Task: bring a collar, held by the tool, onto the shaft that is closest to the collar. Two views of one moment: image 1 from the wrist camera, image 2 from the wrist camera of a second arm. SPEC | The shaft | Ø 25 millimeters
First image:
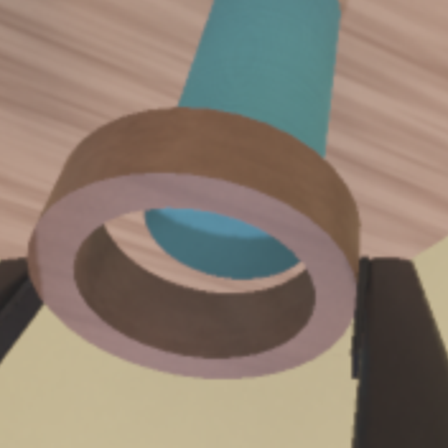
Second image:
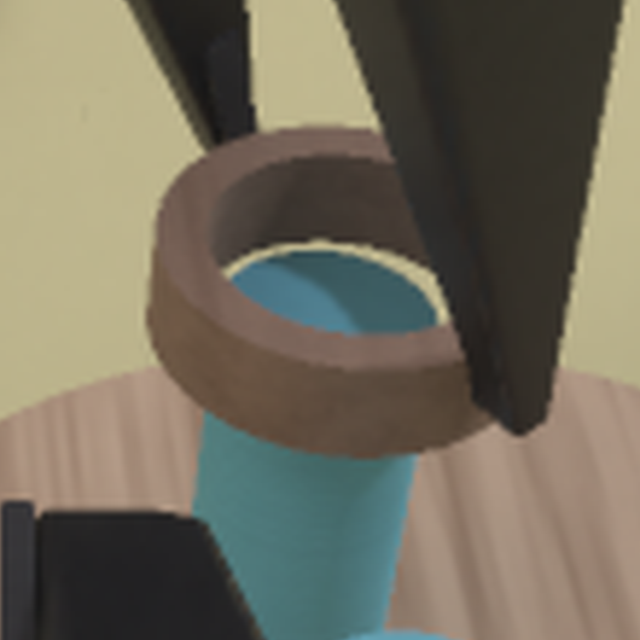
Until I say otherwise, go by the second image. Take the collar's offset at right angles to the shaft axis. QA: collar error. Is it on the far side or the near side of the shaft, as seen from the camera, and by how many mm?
Near side, 2 mm
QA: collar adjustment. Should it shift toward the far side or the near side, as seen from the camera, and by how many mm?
Far side, 2 mm
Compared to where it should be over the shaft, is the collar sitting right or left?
right
